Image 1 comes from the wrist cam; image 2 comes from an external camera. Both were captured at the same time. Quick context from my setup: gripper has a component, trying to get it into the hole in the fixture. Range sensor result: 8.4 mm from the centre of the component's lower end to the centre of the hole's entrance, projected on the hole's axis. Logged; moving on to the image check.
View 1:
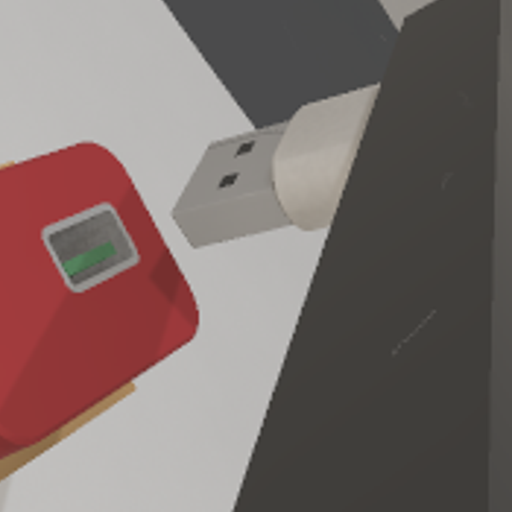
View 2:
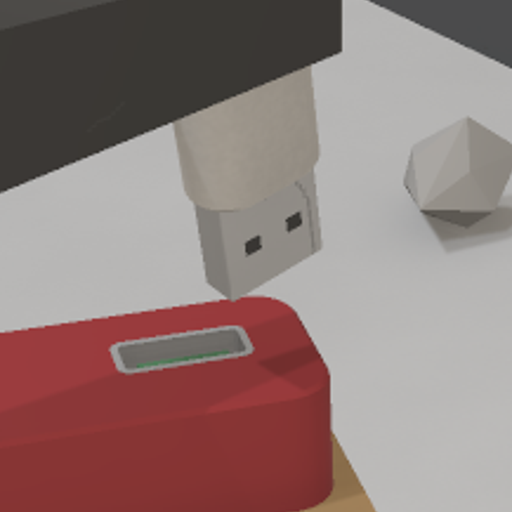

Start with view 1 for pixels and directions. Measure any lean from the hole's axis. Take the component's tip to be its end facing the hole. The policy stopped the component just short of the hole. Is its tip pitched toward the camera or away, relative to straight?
Its tip is pitched away from the camera.
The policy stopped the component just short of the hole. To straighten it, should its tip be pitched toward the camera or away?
Its tip should be pitched toward the camera.
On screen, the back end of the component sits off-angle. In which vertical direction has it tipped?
Down
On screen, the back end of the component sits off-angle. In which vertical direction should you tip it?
Up
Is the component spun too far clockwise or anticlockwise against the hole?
anticlockwise
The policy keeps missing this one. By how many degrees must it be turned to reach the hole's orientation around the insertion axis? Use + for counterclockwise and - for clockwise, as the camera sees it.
-24°
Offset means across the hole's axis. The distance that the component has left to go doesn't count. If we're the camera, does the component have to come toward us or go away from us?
toward us
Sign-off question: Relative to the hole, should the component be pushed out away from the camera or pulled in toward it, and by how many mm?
In toward the camera, 9 mm
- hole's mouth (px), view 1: (92,246)
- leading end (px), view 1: (200,194)
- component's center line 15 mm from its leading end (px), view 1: (330,160)
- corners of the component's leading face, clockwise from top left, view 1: (209,141), (231,176), (192,250), (168,214)
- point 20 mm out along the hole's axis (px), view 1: (257,157)
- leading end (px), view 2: (265,266)
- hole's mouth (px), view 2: (181,349)
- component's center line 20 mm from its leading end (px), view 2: (244,108)
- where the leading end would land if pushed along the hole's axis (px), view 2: (268,337)
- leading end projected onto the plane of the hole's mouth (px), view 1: (136,229)
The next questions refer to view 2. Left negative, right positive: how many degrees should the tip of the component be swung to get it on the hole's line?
-4°
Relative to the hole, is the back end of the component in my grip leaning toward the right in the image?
No
